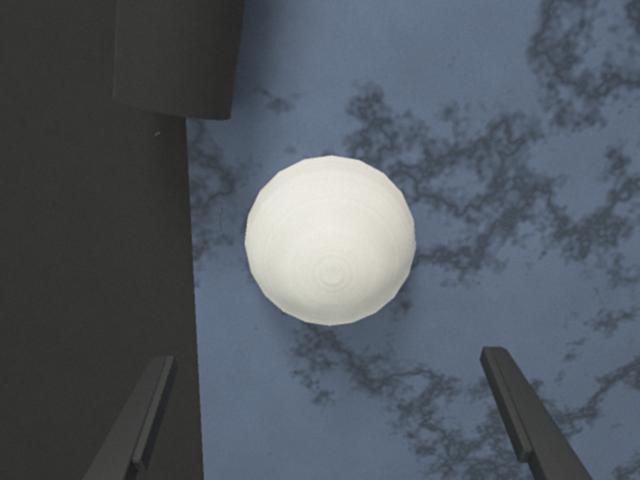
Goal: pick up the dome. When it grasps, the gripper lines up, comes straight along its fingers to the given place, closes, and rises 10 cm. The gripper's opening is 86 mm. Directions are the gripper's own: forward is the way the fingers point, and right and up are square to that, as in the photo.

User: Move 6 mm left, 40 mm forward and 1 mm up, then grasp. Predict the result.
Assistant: It slips out of the fingers as they lift.

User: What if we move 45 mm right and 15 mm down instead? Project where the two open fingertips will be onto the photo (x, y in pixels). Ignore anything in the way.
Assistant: (336, 389) and (622, 381)

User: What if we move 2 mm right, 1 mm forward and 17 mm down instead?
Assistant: (196, 396) and (477, 388)

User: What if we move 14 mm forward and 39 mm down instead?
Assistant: (210, 402) and (449, 395)
